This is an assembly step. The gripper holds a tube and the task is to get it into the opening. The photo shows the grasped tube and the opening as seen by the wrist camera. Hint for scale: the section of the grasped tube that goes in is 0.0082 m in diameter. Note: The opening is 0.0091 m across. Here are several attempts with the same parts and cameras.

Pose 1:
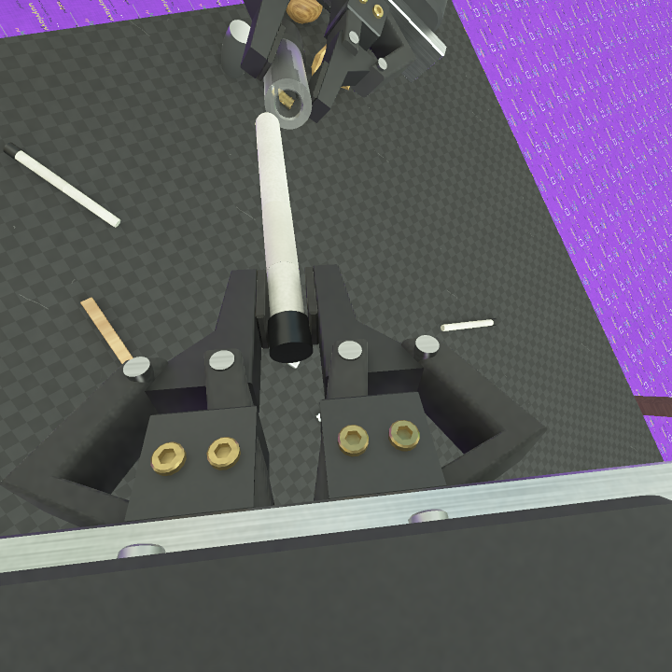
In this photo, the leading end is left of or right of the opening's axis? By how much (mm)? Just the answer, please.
left, 7.9 mm

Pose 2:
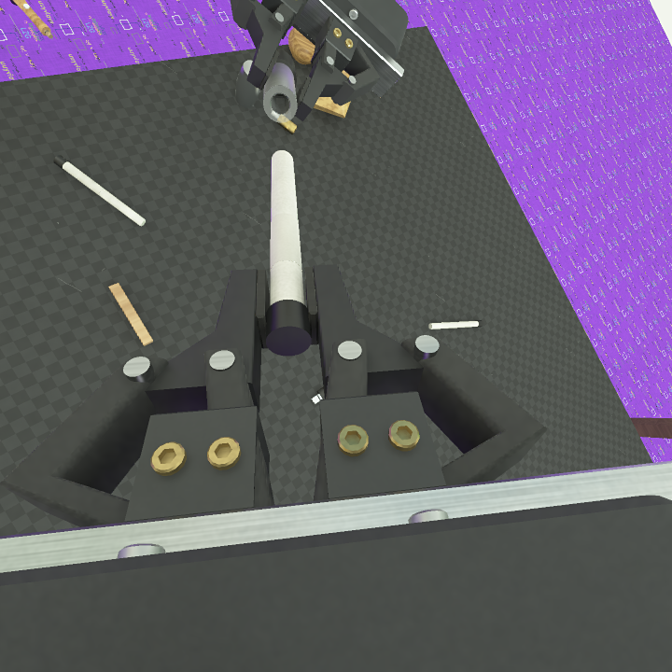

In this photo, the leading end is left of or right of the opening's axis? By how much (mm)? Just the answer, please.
0.0 mm

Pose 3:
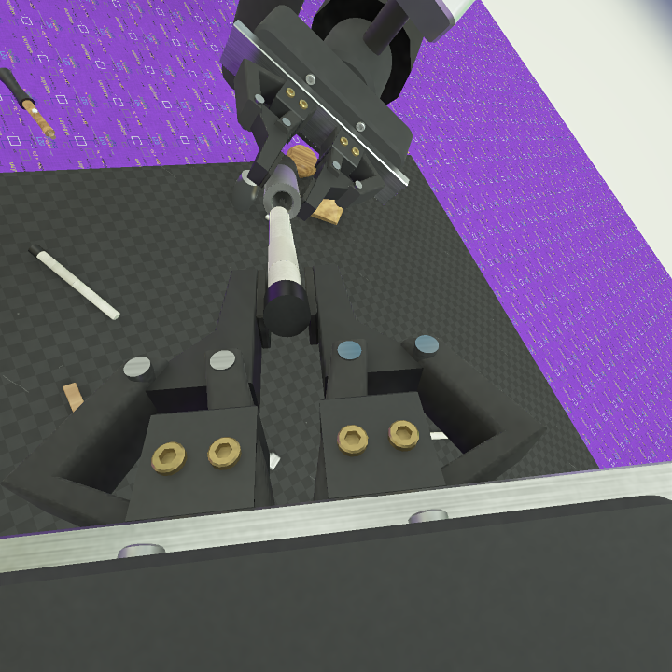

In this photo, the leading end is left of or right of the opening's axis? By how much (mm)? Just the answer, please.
left, 1.5 mm

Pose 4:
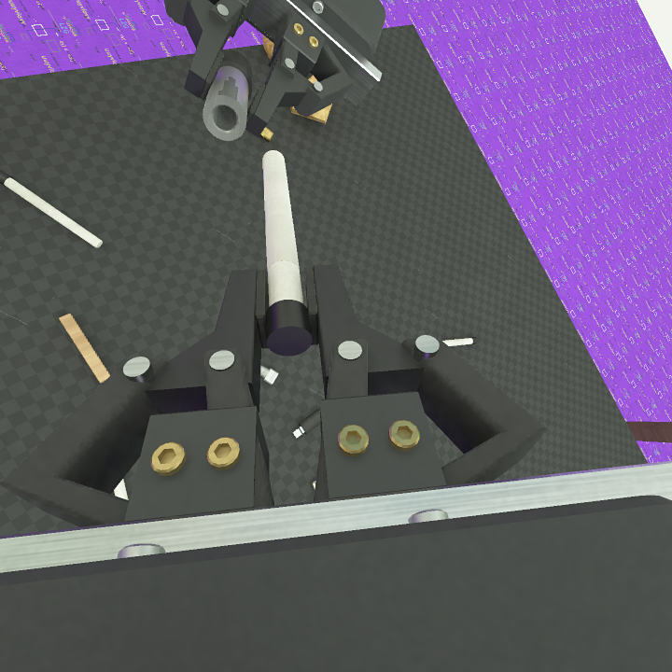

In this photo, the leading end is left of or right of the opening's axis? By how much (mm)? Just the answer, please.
right, 19.0 mm

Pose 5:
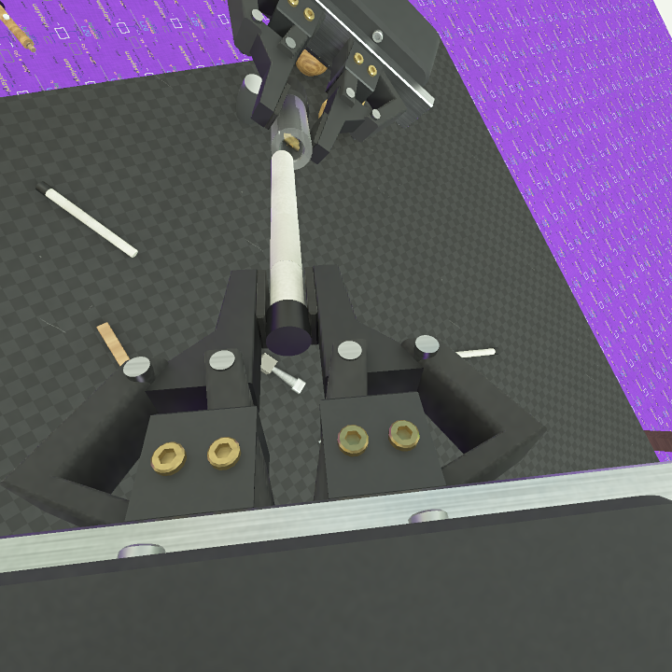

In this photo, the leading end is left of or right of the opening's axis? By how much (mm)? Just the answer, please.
left, 3.9 mm

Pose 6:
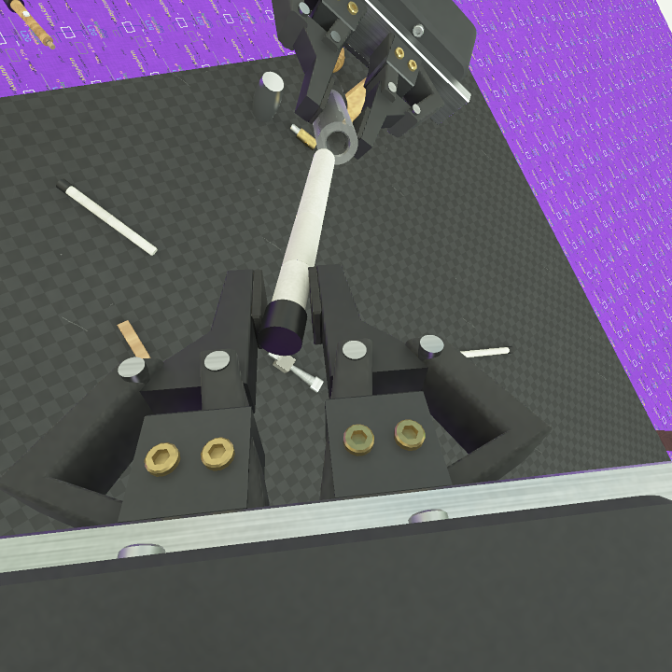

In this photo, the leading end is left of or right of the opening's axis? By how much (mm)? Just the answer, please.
left, 6.3 mm

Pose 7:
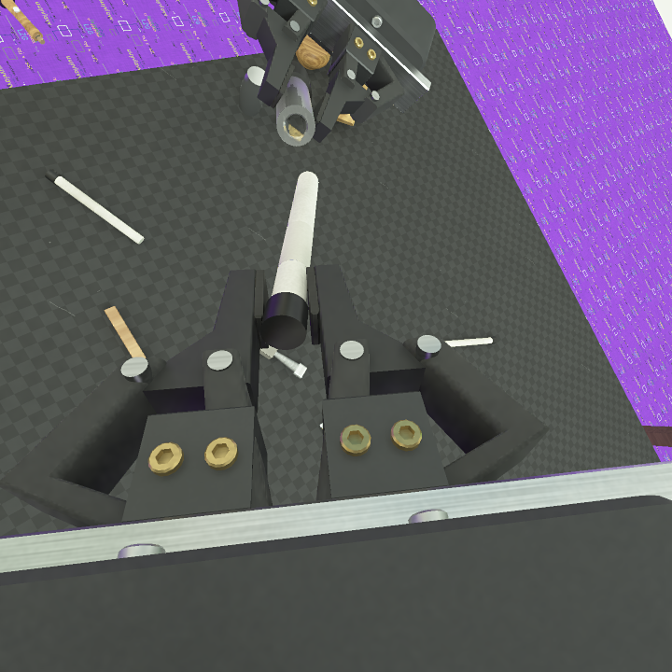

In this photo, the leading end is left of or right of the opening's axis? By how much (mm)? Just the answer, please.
right, 2.3 mm

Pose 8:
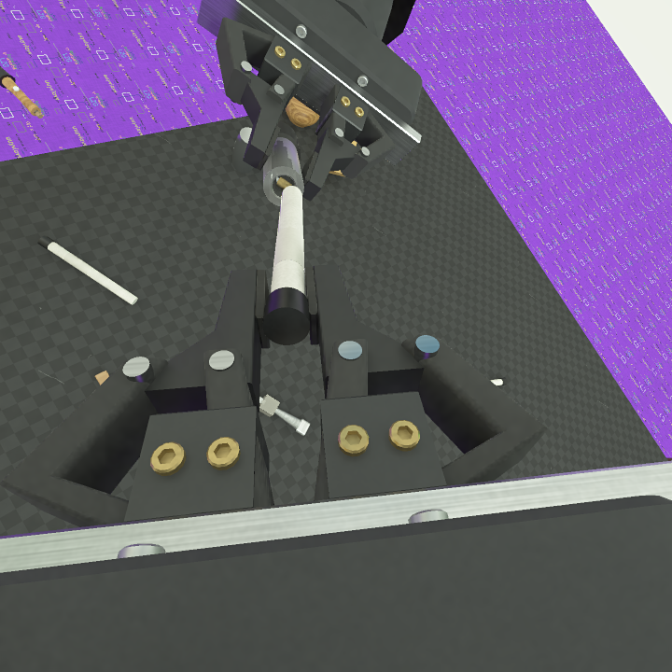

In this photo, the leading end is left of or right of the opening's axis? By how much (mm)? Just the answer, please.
right, 2.9 mm
